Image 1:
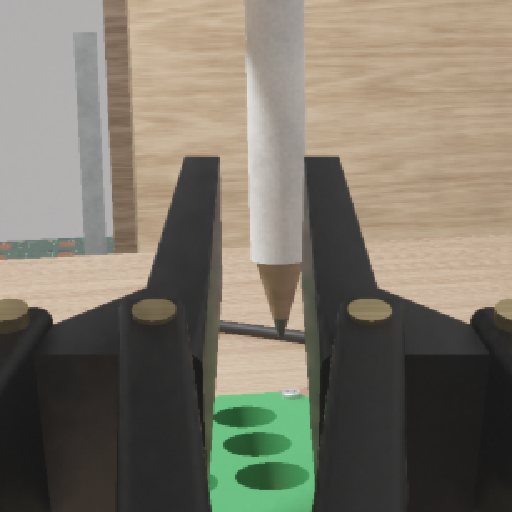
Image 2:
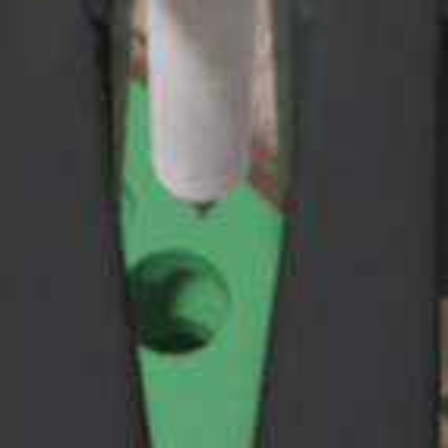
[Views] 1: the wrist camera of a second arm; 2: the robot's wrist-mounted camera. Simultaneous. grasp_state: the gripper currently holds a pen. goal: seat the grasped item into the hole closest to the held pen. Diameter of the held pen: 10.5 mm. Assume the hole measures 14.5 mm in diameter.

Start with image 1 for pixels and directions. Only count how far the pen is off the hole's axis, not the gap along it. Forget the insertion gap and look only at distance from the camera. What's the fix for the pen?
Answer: Move it away from the camera.
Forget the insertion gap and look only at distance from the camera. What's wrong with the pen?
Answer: Too close to the camera.
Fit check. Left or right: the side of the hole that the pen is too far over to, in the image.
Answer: Right
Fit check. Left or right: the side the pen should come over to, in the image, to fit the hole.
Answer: Left
